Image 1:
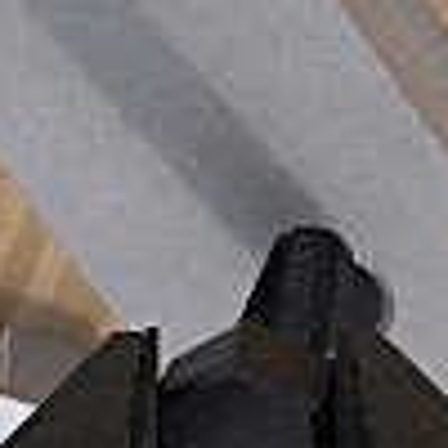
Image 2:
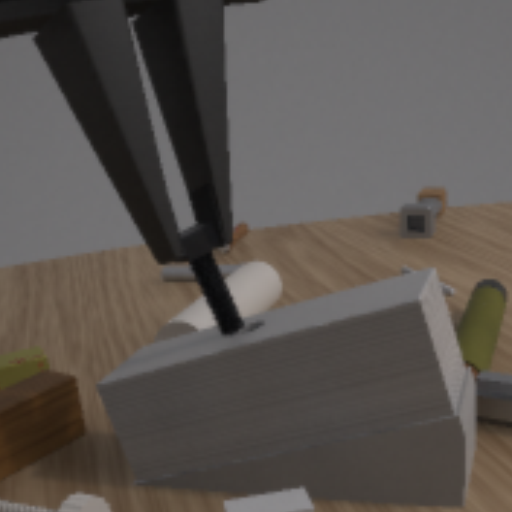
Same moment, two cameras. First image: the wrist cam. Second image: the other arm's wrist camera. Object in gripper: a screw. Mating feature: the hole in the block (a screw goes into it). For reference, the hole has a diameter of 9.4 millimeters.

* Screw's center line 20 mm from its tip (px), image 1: x=271, y=368
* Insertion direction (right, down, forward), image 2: [0.31, 0.89, 0.33]
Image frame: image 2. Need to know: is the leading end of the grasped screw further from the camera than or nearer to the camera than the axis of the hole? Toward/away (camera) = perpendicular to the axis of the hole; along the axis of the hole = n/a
Further
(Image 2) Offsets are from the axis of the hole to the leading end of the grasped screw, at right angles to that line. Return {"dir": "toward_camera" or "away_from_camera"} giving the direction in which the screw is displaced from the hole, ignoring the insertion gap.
{"dir": "away_from_camera"}
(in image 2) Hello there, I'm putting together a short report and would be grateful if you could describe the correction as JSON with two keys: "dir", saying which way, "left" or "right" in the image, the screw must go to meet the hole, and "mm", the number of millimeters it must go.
{"dir": "right", "mm": 3.8}
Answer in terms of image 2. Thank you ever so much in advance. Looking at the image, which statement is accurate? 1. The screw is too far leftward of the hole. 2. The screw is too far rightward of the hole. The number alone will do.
1
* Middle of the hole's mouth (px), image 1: x=331, y=307
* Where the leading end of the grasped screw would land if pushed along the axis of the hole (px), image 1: x=313, y=260
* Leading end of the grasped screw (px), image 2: x=233, y=329
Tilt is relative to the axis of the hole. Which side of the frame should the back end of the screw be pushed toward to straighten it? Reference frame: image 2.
Right
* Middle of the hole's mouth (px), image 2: x=246, y=328
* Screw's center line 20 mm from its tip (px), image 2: x=205, y=270
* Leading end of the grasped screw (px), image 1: x=313, y=263
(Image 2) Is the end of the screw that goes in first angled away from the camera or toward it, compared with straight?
away
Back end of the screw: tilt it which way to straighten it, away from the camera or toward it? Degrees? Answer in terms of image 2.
Away from the camera, 5°
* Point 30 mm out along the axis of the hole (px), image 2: x=211, y=233
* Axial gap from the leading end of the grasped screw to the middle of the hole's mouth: 0.6 mm
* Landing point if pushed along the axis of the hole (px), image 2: x=233, y=331
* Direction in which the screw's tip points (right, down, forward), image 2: [0.36, 0.83, 0.42]
